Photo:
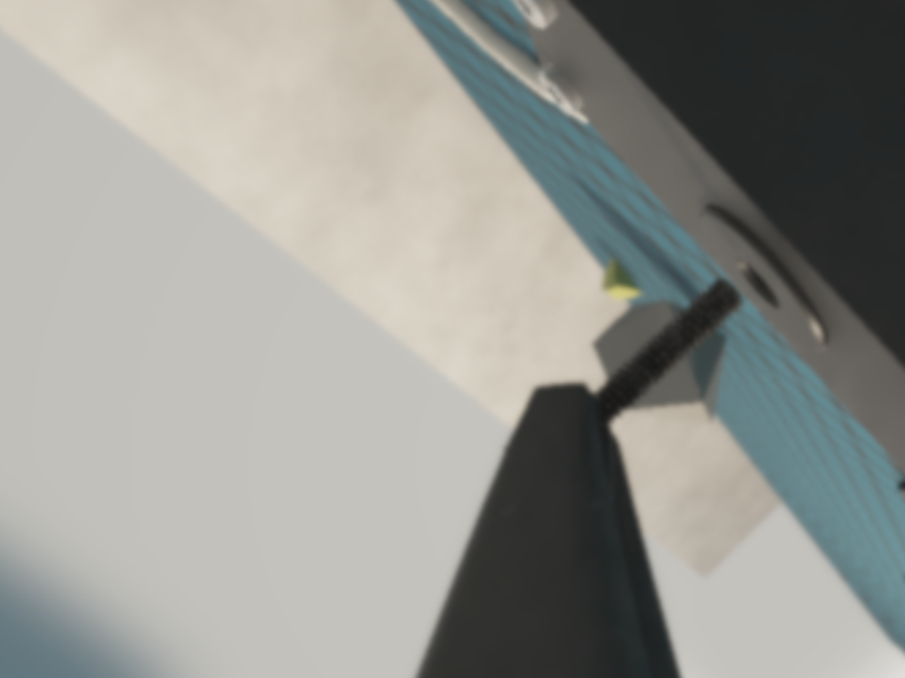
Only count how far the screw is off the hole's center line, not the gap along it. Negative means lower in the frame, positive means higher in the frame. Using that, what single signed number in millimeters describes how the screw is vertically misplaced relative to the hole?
+1.2 mm
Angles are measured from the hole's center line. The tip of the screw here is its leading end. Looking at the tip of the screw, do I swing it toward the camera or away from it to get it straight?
Toward
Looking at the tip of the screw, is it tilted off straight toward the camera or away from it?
Away
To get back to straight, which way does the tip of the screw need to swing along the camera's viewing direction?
Toward the camera
